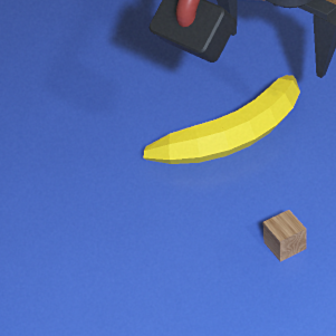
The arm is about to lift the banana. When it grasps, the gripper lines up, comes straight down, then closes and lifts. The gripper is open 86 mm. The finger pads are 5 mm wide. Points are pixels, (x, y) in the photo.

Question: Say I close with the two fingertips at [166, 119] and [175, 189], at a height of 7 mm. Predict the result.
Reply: It's held firmly, and lifts cleanly.
